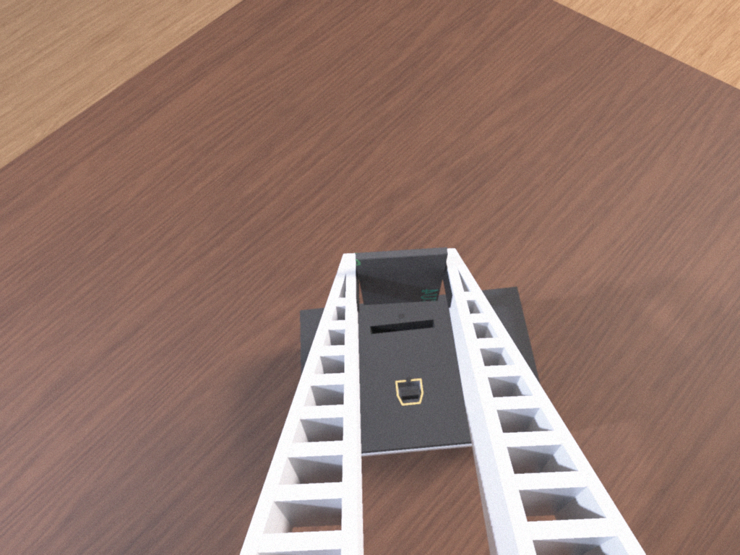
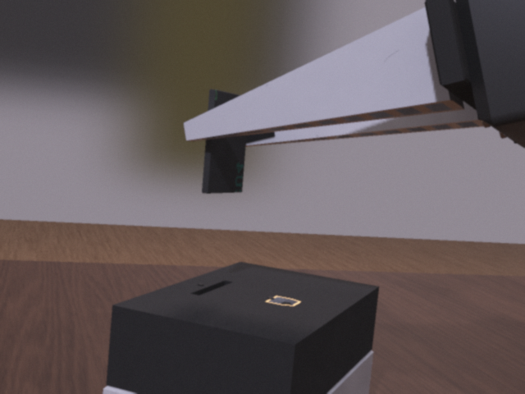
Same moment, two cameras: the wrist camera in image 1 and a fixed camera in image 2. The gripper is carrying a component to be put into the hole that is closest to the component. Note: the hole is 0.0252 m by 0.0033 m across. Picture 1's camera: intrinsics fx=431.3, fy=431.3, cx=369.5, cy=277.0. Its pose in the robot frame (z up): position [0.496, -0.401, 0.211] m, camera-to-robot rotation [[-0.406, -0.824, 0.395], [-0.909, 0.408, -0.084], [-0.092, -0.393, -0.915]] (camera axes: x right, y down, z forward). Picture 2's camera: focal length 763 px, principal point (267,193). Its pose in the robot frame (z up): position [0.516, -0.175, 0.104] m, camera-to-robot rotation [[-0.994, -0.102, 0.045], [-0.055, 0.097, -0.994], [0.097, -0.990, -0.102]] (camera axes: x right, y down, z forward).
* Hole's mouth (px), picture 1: (402,326)
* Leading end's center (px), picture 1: (400,300)
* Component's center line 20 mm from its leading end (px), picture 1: (400,273)
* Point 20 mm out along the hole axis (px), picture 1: (400,310)
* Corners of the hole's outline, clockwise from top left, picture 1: (370,326), (433,319), (434,327), (370,334)
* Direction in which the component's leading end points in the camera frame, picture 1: [0.06, 0.43, 0.90]
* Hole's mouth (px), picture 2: (212,287)
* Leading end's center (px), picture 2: (222,192)
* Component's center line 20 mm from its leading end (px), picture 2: (227,130)
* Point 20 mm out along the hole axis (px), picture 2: (218,227)
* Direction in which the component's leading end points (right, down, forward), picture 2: [-0.08, 1.00, 0.06]
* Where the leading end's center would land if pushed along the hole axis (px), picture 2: (214,287)
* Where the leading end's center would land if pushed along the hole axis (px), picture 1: (402,327)
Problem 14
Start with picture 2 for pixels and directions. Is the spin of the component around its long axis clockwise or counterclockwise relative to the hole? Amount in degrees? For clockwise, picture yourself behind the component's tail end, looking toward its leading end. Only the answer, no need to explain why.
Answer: 2° clockwise
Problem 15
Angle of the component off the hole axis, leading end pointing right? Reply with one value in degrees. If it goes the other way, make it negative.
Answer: 1
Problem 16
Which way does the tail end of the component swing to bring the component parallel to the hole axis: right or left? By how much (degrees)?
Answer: 1° right
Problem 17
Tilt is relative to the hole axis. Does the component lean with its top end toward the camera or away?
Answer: away
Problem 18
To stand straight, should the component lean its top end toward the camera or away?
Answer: toward
